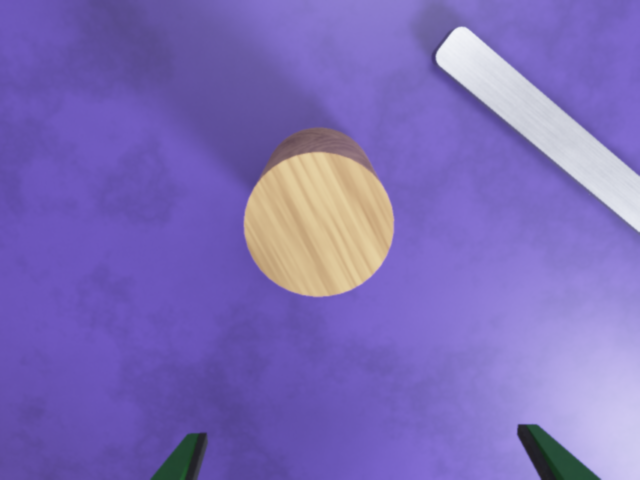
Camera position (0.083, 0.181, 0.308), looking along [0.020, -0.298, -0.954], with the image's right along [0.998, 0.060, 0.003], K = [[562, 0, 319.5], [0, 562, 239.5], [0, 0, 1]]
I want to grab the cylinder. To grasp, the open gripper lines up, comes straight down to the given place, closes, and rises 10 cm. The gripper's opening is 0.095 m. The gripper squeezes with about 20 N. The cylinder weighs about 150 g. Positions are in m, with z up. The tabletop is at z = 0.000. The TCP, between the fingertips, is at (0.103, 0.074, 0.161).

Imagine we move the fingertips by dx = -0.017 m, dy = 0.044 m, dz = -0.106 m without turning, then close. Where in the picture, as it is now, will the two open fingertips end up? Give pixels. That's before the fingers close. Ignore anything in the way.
(213, 209) and (418, 203)

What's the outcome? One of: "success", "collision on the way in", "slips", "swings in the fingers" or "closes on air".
success
